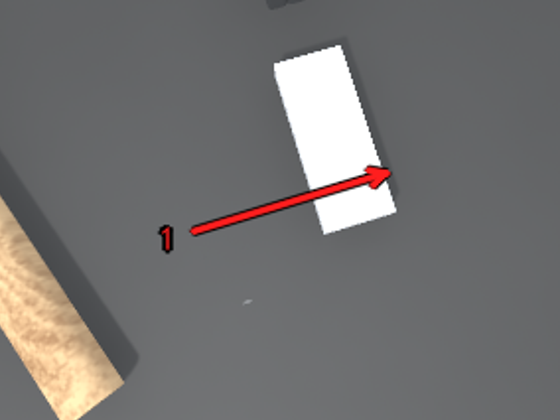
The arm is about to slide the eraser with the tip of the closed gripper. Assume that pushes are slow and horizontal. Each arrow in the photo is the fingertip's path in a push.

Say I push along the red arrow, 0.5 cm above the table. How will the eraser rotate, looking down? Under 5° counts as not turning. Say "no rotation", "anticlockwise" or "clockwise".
anticlockwise
